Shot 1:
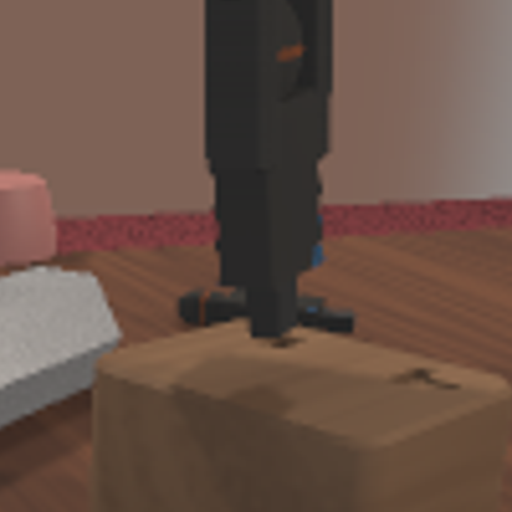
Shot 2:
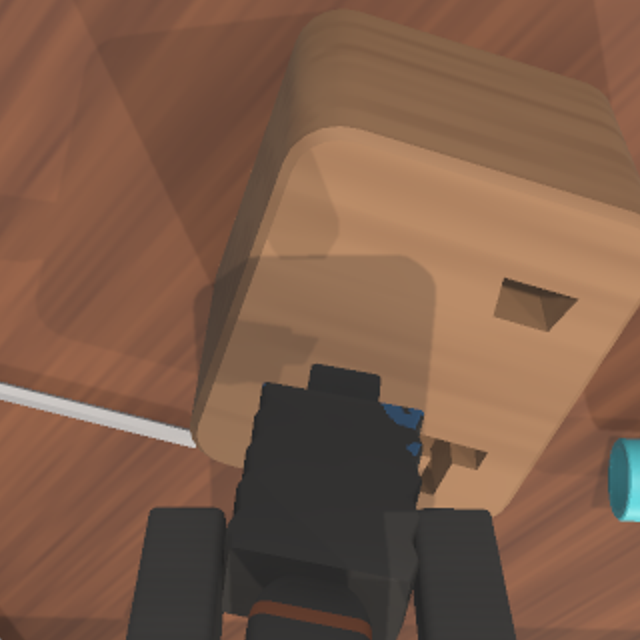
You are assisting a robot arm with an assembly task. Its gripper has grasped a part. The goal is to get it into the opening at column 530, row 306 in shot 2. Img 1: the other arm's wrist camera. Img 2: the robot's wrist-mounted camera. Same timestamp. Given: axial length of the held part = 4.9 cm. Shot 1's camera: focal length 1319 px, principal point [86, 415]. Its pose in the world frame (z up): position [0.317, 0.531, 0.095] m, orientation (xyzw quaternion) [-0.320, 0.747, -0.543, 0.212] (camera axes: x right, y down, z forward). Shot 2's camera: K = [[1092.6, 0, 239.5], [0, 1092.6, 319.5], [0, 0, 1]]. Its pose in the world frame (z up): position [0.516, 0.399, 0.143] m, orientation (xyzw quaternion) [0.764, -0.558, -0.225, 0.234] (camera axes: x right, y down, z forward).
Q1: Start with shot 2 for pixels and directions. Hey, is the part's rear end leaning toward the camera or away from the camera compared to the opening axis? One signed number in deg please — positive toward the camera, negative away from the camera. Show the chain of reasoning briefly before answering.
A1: If it were straight, the part would be seen about 41° from end-on
It's seen about 35° from end-on
Its rear end leans 41 - 35 = 6° toward the camera, so its leading end points away from the camera
Final answer: 6
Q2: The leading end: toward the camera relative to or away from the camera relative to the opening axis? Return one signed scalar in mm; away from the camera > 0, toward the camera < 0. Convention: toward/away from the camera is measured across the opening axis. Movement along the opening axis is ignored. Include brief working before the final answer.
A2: Shot 2: leading end at [343, 382], opening at [530, 306]
Shot 1: leading end at [275, 331], opening at [280, 341]
Let g be the gap along the axis, d the offset away from shot 2's camera, and s the offset to the right in shot 2
s ≈ -22.9 mm
In shot 2 it looks 4.6 mm out along the axis: 0.61 g + 0.78 d + 0.11 s = 4.6
In shot 1 it looks 1.6 mm out along the axis: 0.97 g - 0.04 d + 0.26 s = 1.6
Solving: g = 7.9 mm, d = 2.9 mm
Final answer: 2.9
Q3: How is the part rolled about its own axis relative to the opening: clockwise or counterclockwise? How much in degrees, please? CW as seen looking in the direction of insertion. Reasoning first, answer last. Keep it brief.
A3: Across its leading end, its midline runs from [314, 377] to [373, 388]
Matched to the opening, that would run from [315, 373] to [371, 392]
So it's rolled about 11° counterclockwise
Final answer: 11° counterclockwise
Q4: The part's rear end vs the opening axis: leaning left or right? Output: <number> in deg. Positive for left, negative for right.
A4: 3
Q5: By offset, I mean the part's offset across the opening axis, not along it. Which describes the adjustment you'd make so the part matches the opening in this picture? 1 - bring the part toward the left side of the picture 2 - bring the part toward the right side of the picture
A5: 2
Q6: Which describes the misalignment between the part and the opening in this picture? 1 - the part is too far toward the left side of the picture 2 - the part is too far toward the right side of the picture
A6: 1
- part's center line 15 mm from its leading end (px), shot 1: [270, 235]
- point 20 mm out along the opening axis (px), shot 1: [289, 226]
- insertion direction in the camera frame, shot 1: [-0.03, 0.95, 0.32]
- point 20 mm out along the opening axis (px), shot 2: [554, 419]
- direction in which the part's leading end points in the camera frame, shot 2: [0.16, -0.52, 0.84]
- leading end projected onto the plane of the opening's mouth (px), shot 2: [344, 342]
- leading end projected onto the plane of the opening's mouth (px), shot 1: [271, 379]
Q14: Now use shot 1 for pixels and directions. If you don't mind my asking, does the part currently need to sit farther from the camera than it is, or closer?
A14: farther
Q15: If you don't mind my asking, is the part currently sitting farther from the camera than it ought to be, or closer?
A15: closer
